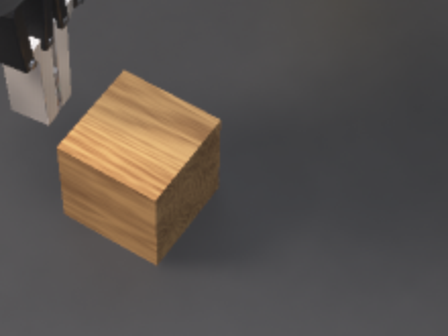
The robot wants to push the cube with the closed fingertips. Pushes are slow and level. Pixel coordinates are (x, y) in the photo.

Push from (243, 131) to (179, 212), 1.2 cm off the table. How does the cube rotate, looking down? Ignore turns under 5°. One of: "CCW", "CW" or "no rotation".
CW
